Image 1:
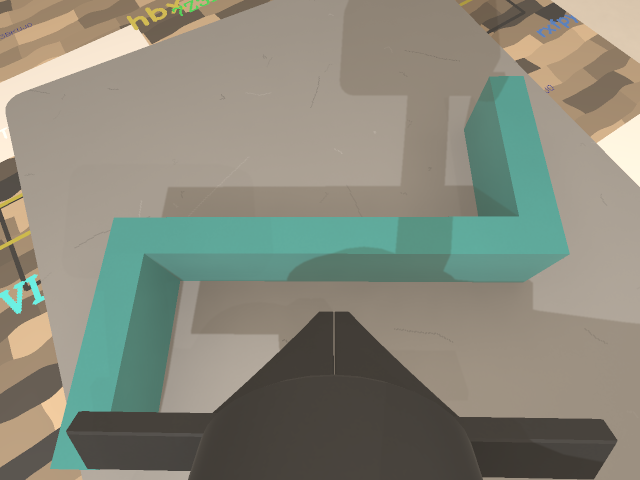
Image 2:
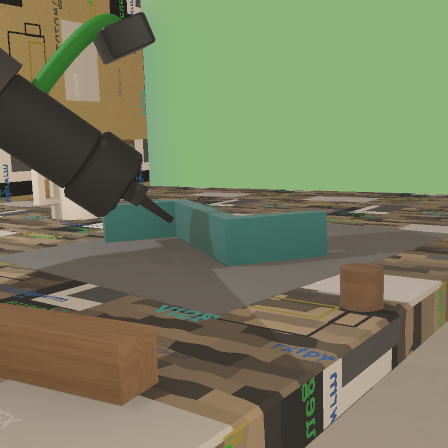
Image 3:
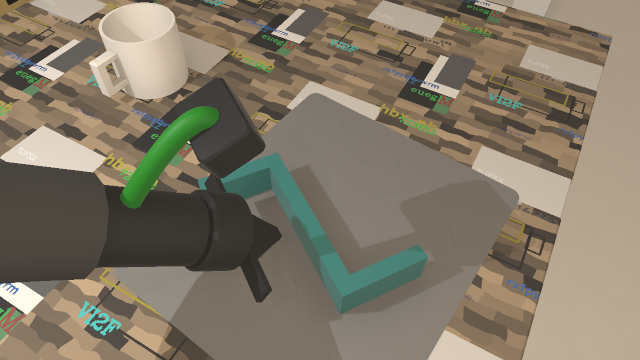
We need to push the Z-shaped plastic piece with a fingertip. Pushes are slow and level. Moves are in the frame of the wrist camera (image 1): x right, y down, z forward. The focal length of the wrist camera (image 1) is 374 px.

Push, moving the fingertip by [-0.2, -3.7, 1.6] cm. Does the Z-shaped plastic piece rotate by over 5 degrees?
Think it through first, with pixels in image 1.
The push goes from [333, 316] to [326, 211].
In image 1, it goes mostly up.
The center of mass is at [332, 252]. Projected to the push's height, it's at [332, 243].
The push's line passes through the center of mass.
Pushing up, through the center of mass, slides it with almost no turn.
Answer: No

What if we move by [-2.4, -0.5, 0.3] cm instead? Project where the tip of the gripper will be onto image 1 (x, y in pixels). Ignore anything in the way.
[266, 301]

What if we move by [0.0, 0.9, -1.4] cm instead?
[335, 355]

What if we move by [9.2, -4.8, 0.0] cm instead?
[601, 177]
